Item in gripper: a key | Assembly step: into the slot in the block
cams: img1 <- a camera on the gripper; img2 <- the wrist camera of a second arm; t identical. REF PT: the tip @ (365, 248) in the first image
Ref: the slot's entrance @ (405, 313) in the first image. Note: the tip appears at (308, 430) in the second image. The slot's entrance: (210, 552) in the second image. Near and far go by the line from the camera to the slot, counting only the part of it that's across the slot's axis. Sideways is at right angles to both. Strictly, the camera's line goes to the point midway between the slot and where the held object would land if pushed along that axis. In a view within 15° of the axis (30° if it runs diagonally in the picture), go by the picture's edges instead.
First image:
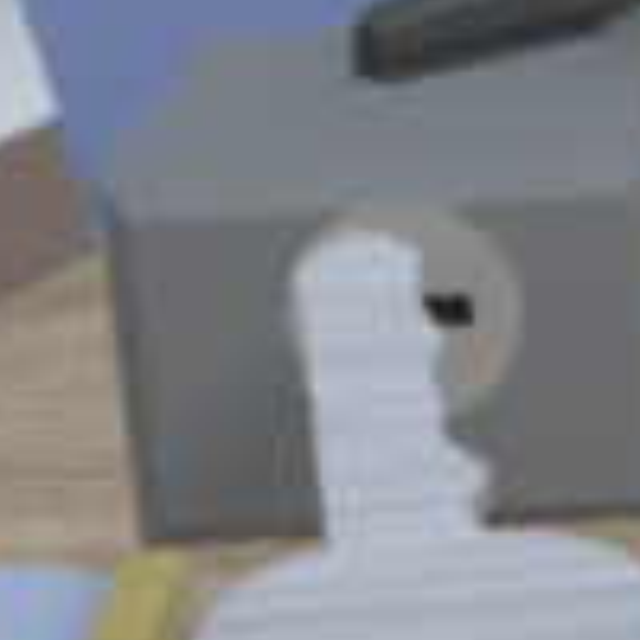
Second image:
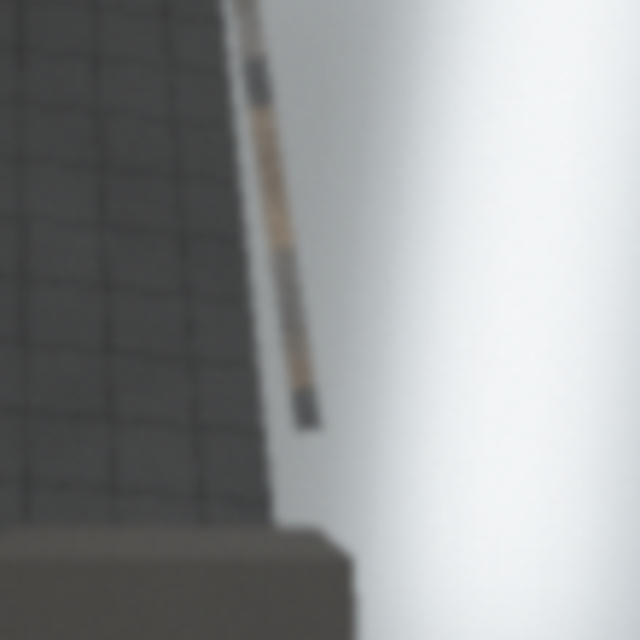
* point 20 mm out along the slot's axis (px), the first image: (353, 446)
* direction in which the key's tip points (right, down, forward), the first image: [-0.23, -0.35, 0.91]

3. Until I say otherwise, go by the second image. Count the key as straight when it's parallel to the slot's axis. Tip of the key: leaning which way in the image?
Right

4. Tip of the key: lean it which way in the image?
Left
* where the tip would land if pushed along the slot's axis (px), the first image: (387, 201)
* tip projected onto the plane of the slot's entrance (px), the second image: (310, 553)
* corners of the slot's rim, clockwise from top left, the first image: (335, 300), (471, 292), (474, 325), (338, 333)
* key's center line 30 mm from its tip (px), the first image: (416, 538)
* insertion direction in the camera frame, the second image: [0.00, 0.96, -0.27]

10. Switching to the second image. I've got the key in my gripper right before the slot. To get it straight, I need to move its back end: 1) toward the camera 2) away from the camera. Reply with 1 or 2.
2
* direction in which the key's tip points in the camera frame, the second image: [0.14, 0.99, -0.06]

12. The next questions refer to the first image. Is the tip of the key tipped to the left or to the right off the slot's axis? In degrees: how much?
left, 14 degrees

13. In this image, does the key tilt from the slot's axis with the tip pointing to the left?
yes
